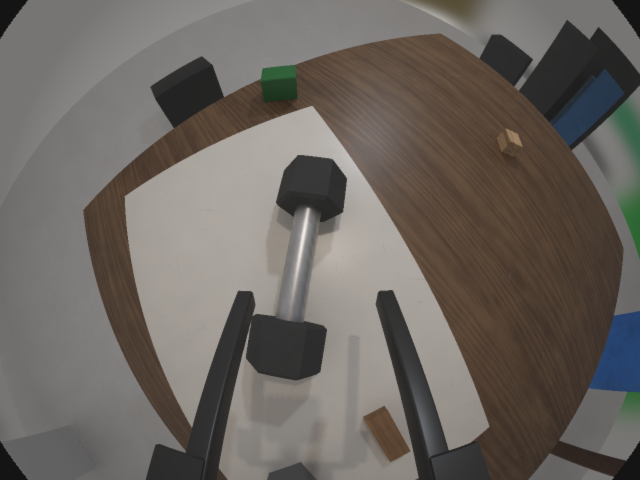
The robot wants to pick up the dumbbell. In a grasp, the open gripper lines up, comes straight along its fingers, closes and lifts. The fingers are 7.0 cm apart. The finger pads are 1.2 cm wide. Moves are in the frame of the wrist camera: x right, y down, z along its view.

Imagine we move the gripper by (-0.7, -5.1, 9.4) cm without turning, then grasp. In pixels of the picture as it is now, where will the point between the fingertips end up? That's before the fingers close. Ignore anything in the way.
(309, 221)

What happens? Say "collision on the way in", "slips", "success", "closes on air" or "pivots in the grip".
pivots in the grip
